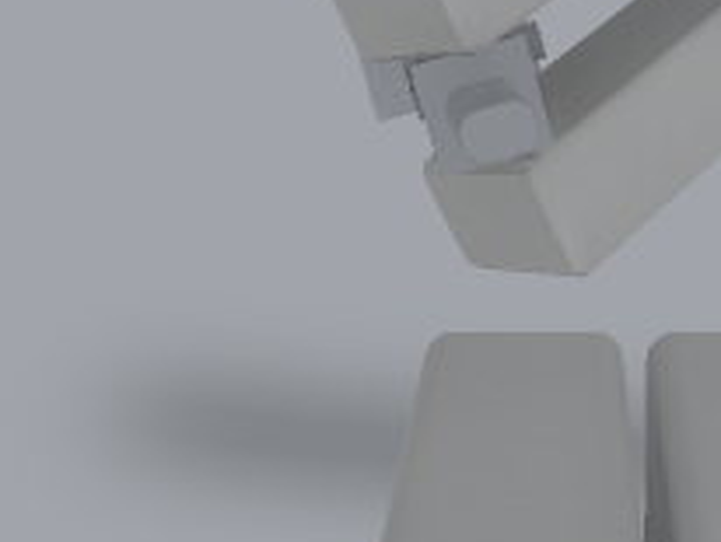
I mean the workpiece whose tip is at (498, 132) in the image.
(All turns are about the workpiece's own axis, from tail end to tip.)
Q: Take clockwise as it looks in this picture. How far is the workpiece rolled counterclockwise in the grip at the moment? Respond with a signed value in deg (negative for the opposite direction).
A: -10

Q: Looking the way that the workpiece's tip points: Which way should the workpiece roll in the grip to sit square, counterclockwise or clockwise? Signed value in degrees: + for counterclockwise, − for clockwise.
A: -10

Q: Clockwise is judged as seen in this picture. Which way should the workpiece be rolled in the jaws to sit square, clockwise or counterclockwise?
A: counterclockwise

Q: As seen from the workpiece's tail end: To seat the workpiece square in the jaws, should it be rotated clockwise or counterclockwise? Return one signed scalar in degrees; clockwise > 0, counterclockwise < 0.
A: 10
